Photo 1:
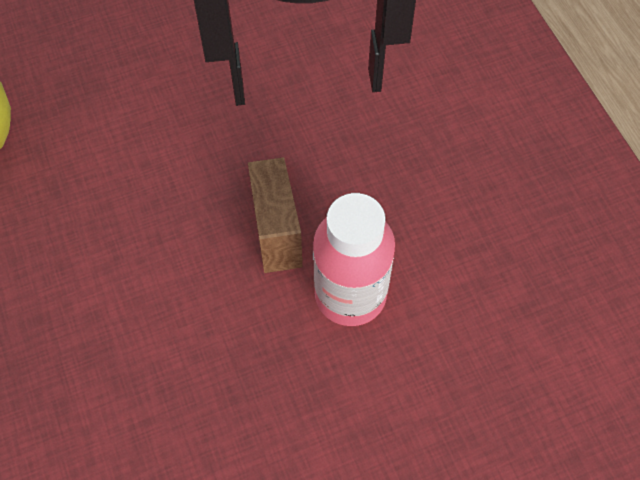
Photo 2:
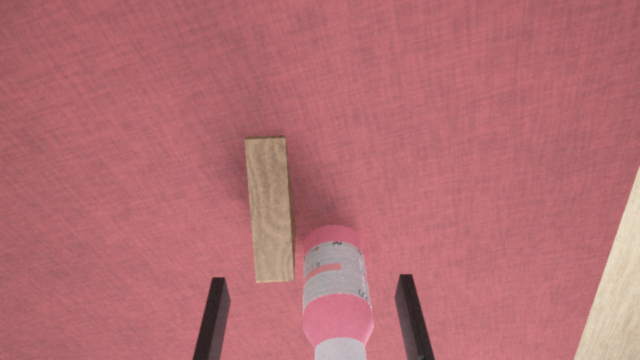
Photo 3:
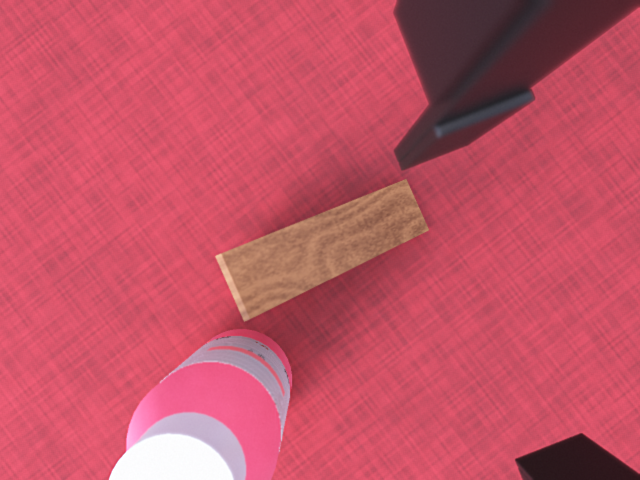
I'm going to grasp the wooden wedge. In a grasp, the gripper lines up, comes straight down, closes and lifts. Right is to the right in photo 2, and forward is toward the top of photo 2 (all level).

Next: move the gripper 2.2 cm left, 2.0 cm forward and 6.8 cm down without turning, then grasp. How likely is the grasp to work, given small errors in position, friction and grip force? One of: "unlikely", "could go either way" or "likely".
unlikely

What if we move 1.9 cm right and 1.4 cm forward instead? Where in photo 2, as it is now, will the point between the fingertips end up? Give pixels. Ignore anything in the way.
[365, 263]

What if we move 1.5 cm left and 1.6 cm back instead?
[276, 310]

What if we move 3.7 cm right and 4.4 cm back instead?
[393, 341]

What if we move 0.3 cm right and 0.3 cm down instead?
[321, 280]

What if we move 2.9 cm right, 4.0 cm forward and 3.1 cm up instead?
[421, 294]

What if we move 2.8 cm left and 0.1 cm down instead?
[242, 287]

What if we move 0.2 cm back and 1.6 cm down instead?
[311, 258]
